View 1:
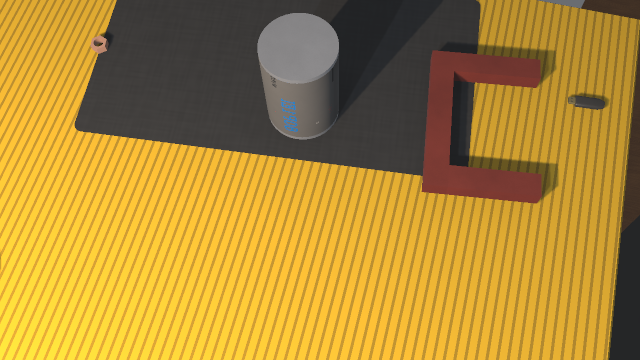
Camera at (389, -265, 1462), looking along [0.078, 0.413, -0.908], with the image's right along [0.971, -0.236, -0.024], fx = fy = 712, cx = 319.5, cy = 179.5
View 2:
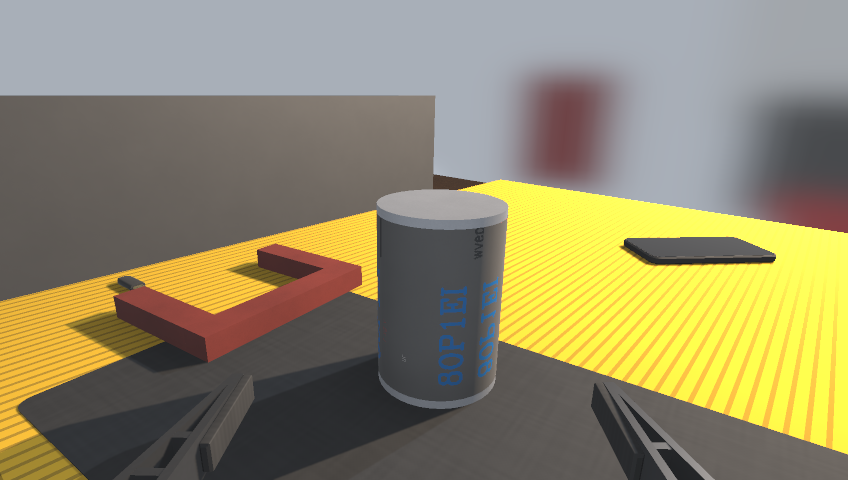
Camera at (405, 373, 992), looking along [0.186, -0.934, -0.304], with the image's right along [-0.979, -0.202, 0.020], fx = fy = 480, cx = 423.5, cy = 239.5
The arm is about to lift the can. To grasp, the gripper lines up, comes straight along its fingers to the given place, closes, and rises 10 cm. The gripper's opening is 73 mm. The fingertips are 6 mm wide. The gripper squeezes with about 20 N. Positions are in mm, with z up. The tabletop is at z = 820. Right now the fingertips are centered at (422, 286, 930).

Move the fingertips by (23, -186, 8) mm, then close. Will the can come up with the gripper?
No

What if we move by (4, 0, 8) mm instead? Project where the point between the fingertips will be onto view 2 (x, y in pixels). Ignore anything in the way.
(403, 355)

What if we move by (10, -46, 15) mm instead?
(422, 252)

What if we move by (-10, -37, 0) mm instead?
(483, 317)
